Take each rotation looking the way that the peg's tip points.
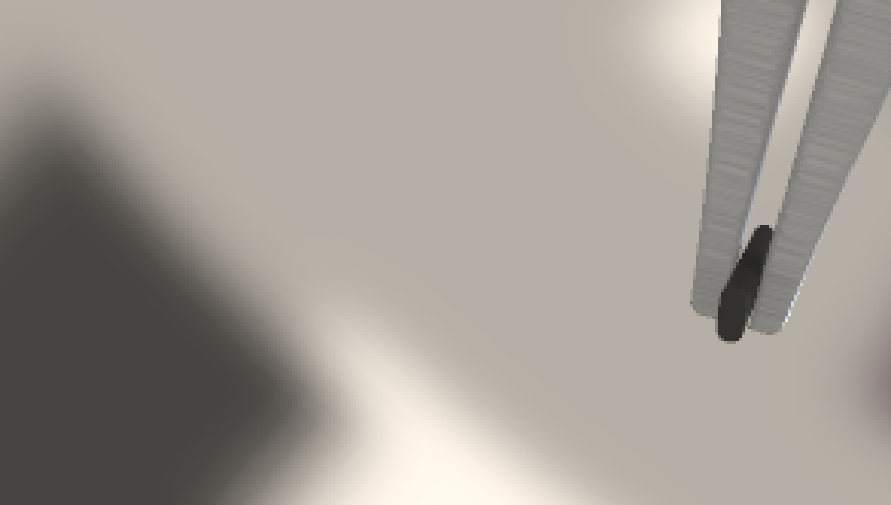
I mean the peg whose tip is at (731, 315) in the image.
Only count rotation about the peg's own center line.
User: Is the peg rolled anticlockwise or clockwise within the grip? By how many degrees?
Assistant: clockwise, 7°
